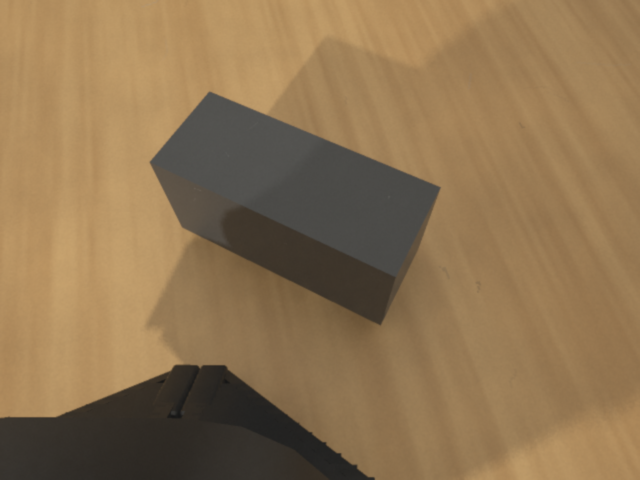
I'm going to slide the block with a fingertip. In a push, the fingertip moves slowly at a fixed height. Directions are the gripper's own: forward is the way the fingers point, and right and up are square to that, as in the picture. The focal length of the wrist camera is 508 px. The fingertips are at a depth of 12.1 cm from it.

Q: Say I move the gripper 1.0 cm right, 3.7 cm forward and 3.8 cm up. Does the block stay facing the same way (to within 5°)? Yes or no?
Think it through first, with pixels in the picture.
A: The push goes from (201, 381) to (259, 193).
In the picture, it goes mostly up.
The center of mass is at (296, 209). Projected to the push's height, it's at (297, 229).
The push's line passes left of the center of mass.
Pushing up, left of the center of mass, turns it clockwise.
Answer: No
